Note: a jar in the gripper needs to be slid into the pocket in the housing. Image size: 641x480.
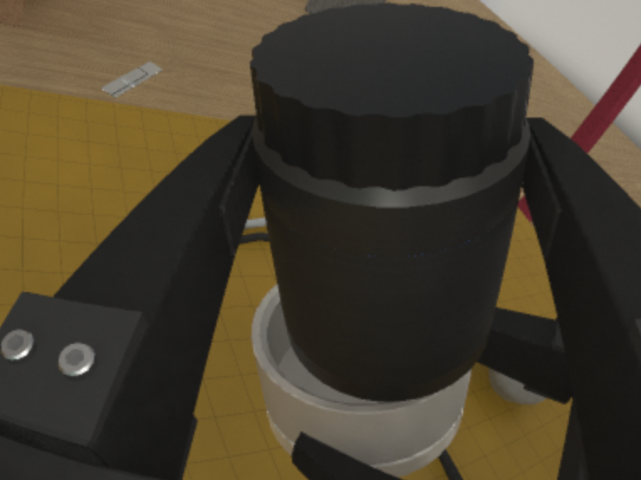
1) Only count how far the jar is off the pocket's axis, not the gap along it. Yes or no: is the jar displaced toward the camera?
Yes
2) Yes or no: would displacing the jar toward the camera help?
No
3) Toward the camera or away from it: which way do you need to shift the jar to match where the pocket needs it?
Away
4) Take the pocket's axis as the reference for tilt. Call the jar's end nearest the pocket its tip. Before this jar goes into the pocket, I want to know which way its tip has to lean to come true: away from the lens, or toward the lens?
Toward the lens
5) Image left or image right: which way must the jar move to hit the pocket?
Image left
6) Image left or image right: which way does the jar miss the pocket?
Image right
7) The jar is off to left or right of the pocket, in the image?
Right
